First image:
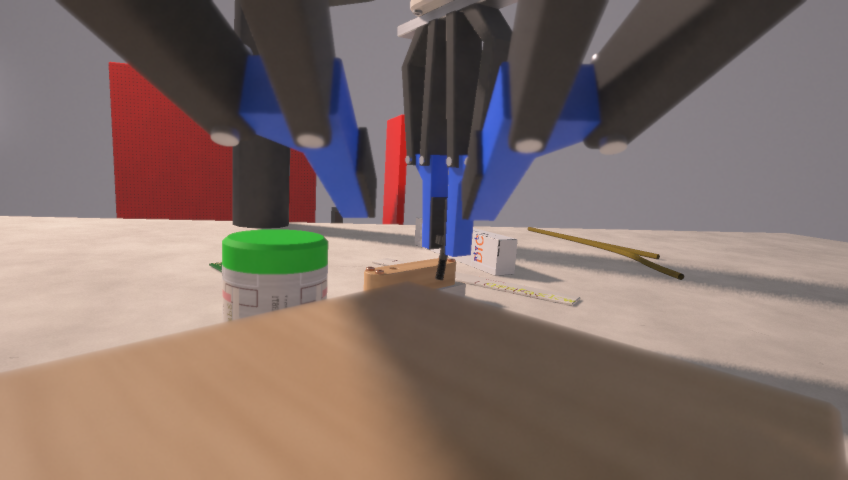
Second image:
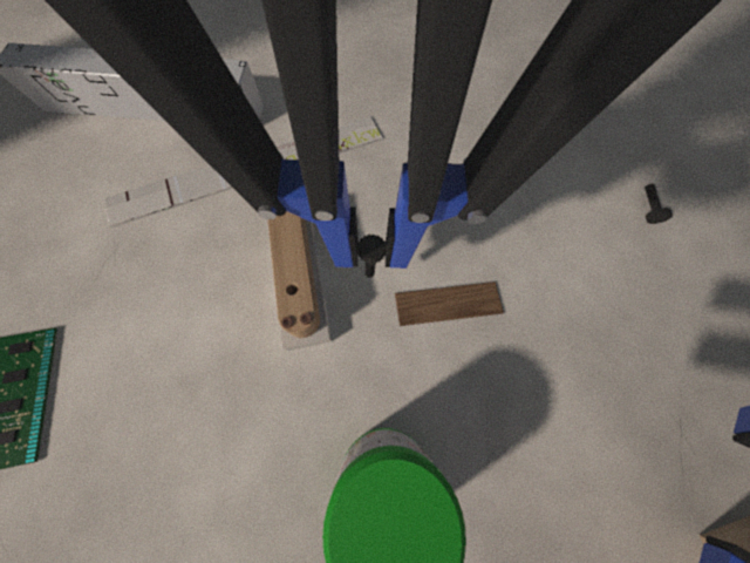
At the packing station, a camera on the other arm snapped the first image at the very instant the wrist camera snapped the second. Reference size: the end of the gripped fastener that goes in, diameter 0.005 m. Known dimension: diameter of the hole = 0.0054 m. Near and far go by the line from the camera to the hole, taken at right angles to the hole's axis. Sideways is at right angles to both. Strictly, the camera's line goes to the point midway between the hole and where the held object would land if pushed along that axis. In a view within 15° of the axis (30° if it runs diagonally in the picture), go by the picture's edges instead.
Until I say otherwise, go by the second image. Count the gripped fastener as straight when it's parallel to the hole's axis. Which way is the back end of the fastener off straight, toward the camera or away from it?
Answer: Away from the camera, by 5°.

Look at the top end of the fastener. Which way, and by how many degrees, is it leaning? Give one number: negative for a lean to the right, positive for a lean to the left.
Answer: -5°

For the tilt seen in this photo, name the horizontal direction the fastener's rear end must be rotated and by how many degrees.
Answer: Left, 5°
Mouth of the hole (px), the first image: (394,268)
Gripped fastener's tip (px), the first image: (439,279)
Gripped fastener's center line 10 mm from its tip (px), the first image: (442,261)
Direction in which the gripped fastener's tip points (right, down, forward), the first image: [-0.18, 0.98, 0.13]
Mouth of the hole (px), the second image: (292,289)
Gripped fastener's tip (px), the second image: (369,273)
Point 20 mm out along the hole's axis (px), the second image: (280,274)
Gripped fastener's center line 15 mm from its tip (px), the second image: (371,257)
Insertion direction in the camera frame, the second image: [-0.02, 0.33, 0.94]
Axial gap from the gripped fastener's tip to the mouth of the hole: 1.5 mm
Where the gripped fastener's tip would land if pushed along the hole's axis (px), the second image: (369,274)
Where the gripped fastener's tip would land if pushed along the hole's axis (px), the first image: (438,281)
